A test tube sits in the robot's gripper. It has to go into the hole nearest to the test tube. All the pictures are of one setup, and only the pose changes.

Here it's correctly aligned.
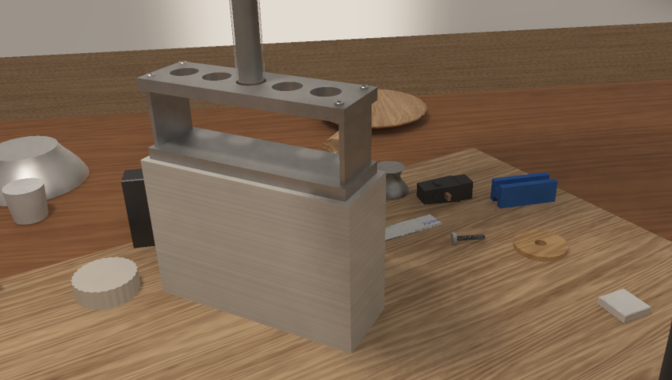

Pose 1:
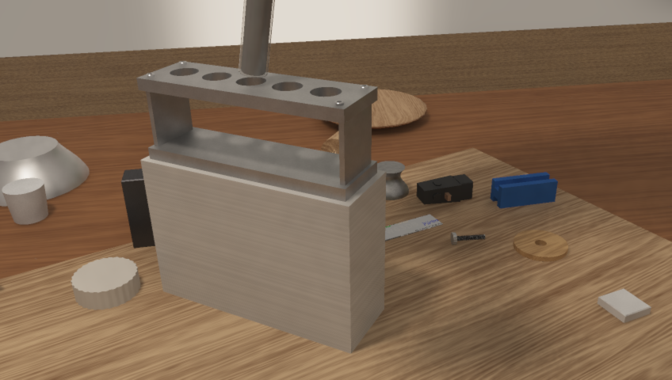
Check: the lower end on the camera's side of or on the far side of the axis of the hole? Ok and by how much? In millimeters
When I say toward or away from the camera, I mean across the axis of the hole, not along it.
camera's side, 4 mm
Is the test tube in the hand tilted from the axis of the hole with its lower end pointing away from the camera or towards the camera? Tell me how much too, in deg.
away, 2°
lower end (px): (253, 73)
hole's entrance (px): (251, 81)
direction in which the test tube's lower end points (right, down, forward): [-0.14, 0.88, 0.45]

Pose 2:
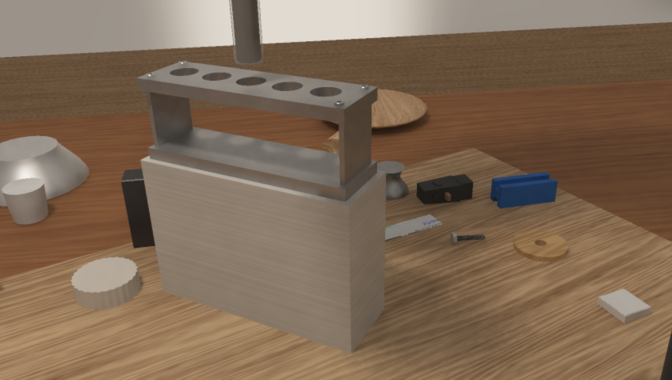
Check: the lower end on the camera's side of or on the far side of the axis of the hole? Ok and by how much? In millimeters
0 mm
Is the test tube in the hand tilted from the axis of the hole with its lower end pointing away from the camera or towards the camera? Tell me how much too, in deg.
0°
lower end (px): (249, 61)
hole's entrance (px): (251, 81)
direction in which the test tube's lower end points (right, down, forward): [0.02, 0.90, 0.44]
